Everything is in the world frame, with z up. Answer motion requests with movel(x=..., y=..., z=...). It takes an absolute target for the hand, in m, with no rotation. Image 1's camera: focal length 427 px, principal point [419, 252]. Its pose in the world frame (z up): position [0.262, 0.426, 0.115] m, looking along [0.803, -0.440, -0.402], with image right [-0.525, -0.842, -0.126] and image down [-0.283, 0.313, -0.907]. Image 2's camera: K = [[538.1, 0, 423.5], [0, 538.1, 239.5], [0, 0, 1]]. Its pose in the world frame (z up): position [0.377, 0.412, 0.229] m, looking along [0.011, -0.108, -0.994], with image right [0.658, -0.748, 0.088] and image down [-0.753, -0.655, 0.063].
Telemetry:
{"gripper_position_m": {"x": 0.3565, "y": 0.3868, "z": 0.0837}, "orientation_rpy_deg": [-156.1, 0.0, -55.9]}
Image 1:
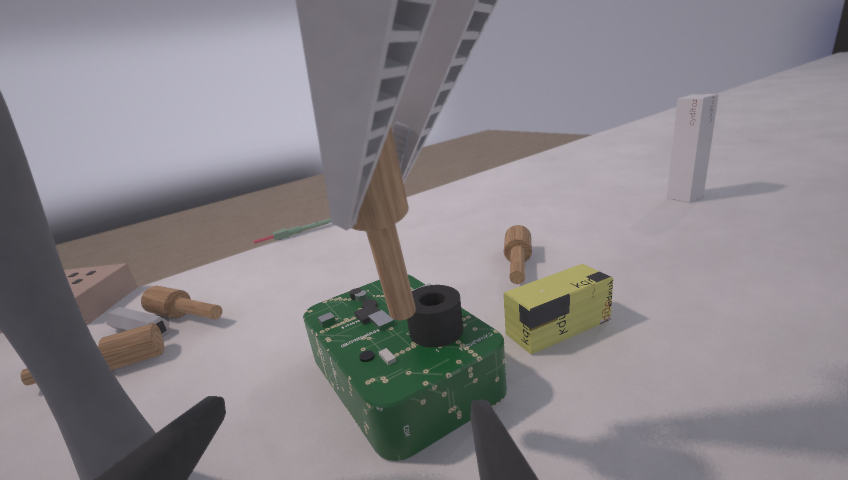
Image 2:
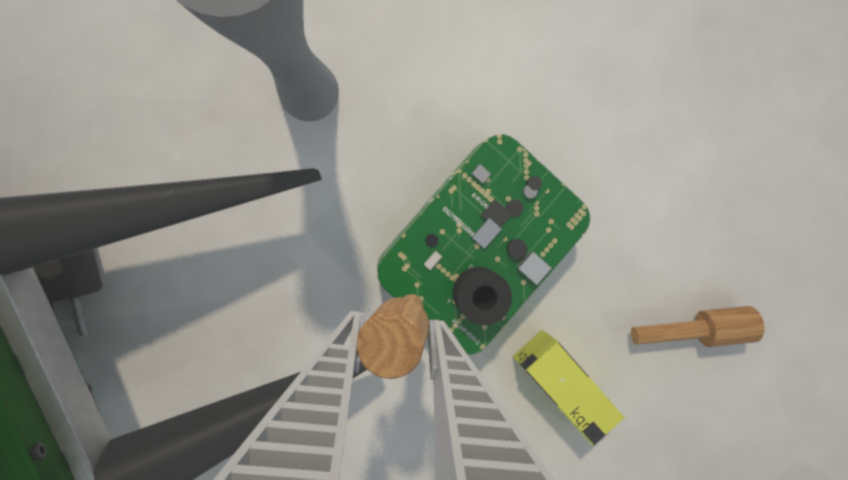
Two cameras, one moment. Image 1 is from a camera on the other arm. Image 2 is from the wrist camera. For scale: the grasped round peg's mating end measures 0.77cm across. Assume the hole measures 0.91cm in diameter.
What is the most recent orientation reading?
[-156.1, 0.0, -55.9]

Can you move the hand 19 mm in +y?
movel(x=0.3565, y=0.4058, z=0.0837)
